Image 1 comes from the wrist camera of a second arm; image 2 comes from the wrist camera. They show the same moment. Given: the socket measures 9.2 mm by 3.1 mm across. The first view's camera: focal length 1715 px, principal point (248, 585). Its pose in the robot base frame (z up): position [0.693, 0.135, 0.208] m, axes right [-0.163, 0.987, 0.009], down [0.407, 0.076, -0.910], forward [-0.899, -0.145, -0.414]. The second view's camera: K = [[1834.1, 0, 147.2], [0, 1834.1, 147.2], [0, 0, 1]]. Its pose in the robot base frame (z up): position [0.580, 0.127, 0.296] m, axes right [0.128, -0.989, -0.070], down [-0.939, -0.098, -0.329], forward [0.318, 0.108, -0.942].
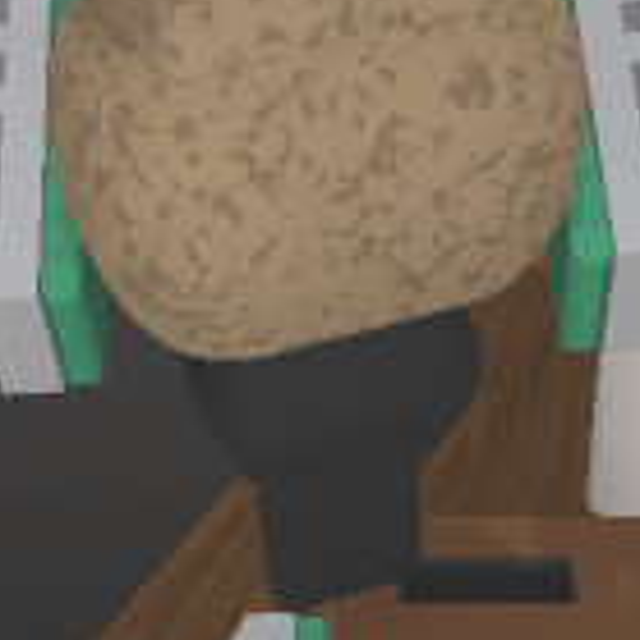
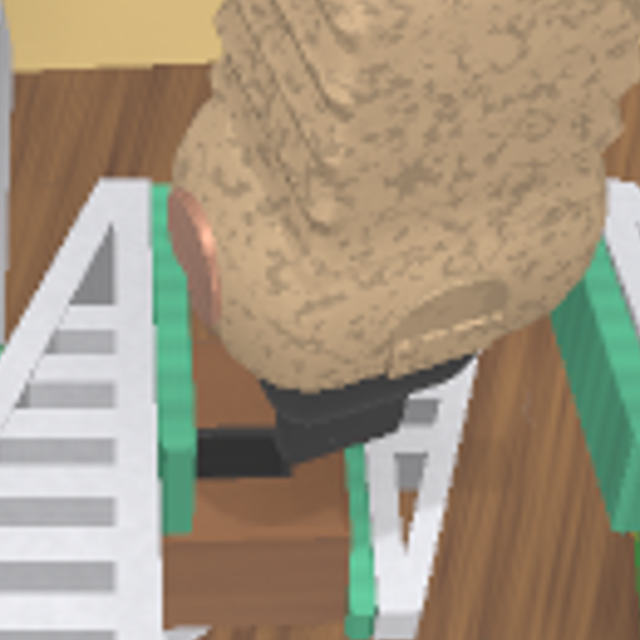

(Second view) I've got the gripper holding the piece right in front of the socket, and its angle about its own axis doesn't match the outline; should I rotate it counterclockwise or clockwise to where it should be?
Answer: Rotate it 19° clockwise.
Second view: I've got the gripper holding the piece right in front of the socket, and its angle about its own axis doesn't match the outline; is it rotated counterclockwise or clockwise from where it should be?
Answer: It's rotated 19° counterclockwise from where it should be.
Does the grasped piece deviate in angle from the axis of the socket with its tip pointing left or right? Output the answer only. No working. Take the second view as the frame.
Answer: left
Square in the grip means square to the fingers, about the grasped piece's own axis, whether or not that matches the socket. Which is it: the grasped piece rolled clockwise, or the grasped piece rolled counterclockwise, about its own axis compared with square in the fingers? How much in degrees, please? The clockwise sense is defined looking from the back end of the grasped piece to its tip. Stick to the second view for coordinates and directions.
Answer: 19° counterclockwise
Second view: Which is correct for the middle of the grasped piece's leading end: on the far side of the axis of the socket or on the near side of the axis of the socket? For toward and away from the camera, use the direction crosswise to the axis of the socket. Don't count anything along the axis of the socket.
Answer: far side
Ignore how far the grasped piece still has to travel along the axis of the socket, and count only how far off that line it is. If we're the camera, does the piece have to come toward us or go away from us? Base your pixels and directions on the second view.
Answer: toward us
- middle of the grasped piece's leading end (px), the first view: (344, 582)
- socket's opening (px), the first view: (485, 579)
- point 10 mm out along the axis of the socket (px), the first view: (499, 441)
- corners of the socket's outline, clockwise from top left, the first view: (403, 563), (561, 562), (568, 596), (407, 597)
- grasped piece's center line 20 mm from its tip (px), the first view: (324, 284)
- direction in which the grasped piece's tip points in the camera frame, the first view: [0.09, 0.74, 0.66]
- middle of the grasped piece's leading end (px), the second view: (335, 436)
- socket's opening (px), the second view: (219, 452)
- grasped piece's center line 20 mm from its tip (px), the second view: (368, 283)
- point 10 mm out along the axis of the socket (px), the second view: (215, 383)
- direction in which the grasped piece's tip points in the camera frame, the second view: [-0.02, 0.59, 0.80]
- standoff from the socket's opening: 0 mm
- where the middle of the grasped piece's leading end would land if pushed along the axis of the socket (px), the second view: (335, 439)
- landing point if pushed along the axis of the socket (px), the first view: (344, 588)
